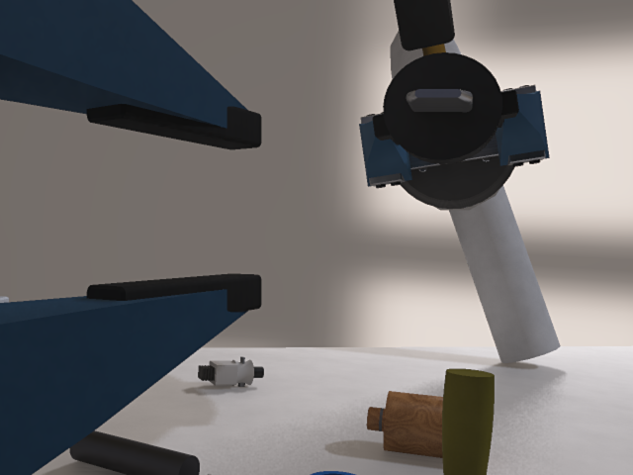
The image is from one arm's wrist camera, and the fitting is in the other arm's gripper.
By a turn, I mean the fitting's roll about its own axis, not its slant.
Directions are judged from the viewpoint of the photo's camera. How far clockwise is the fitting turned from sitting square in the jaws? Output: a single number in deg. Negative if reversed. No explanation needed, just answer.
11
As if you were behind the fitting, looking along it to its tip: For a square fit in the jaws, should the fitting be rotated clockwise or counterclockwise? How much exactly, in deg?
Clockwise, 11°
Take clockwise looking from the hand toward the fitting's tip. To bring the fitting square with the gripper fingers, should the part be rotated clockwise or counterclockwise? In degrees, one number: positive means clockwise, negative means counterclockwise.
11
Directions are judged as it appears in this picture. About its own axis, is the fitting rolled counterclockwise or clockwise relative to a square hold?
Clockwise
